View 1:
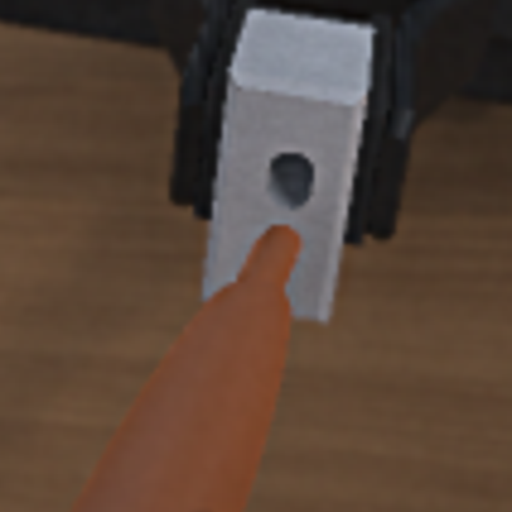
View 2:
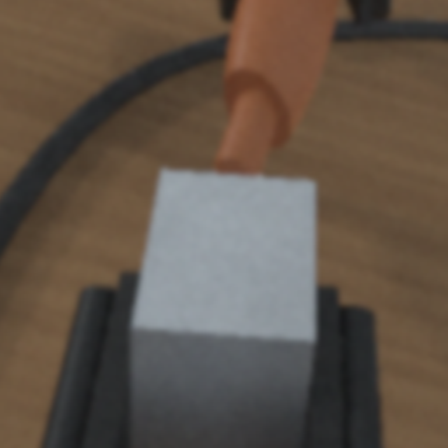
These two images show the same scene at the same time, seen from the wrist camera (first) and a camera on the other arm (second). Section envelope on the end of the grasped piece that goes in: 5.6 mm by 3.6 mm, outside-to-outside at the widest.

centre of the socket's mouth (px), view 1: (290, 180)
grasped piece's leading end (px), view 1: (277, 246)
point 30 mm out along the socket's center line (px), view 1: (252, 384)
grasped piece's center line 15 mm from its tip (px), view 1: (228, 353)
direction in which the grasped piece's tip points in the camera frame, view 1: [0.31, -0.39, 0.87]
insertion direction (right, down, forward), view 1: [0.16, -0.36, 0.92]
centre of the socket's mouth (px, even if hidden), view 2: (226, 249)
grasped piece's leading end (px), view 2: (234, 179)
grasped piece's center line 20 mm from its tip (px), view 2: (271, 64)
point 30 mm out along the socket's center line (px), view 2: (247, 42)
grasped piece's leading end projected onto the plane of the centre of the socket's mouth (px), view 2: (227, 258)
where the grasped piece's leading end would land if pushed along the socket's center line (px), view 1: (287, 191)
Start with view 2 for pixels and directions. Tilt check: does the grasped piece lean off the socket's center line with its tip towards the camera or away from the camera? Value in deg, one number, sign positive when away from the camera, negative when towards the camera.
-3
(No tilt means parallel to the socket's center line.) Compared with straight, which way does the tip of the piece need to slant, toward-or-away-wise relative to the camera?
Away from the camera
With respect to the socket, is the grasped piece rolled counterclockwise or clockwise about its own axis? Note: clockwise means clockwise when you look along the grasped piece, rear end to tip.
clockwise
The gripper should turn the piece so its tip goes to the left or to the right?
So the tip goes to the right.
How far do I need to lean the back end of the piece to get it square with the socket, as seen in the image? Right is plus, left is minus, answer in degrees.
-9°
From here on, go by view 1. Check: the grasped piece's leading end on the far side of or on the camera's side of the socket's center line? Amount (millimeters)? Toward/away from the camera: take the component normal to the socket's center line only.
1.2 mm to the far side
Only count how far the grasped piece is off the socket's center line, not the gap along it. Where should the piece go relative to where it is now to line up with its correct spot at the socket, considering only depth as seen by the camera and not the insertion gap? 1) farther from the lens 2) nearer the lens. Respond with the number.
2
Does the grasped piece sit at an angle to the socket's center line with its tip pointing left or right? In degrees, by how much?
9 degrees right
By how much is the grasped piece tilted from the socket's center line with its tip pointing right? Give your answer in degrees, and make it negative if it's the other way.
9
